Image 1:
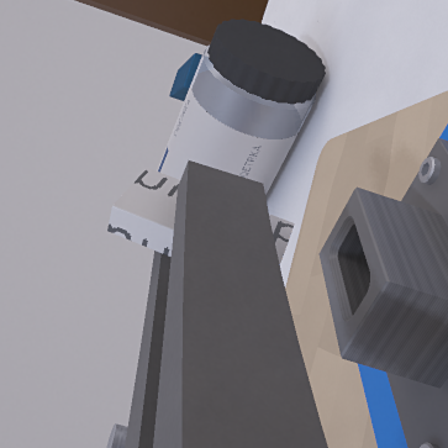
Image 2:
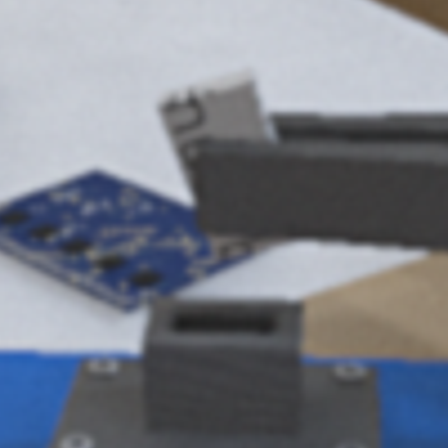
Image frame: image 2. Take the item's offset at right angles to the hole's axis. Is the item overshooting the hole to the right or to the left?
right

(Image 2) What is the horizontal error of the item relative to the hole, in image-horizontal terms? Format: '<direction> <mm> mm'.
right 6.2 mm

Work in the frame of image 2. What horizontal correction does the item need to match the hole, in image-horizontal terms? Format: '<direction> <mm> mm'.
left 6.2 mm

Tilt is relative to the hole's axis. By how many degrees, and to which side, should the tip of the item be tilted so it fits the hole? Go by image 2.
17° to the left

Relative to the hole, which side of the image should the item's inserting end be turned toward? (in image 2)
Left

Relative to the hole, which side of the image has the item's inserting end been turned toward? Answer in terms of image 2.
Right

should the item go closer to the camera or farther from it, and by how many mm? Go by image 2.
closer to the camera, 1.0 mm

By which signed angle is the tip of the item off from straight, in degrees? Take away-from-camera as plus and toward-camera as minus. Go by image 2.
+6°

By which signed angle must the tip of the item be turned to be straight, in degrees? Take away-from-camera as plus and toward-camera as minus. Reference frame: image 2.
-6°

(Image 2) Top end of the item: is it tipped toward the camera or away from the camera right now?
toward
